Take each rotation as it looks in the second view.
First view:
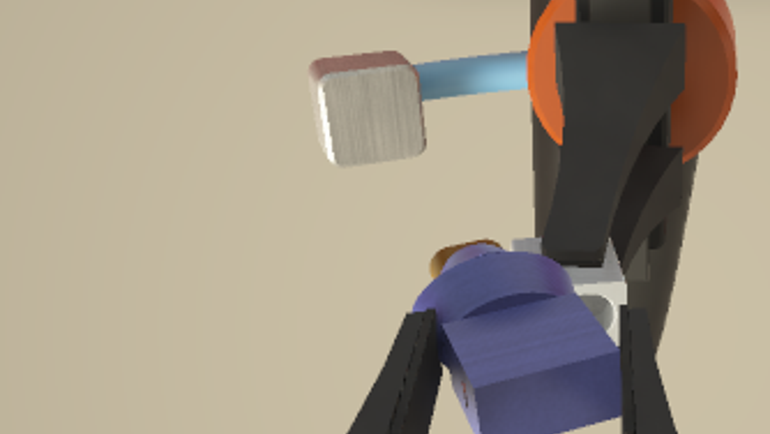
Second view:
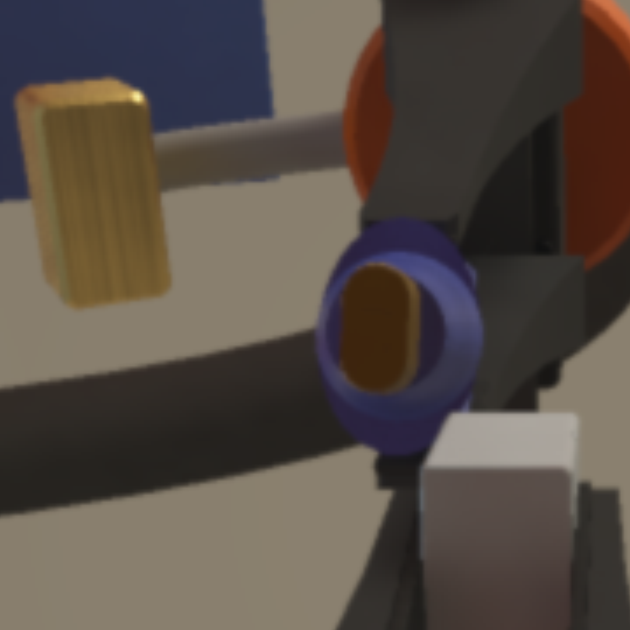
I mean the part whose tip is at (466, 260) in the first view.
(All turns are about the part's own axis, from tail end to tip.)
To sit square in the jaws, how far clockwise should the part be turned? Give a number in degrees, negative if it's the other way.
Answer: -3
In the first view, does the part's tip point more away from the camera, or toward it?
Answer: away
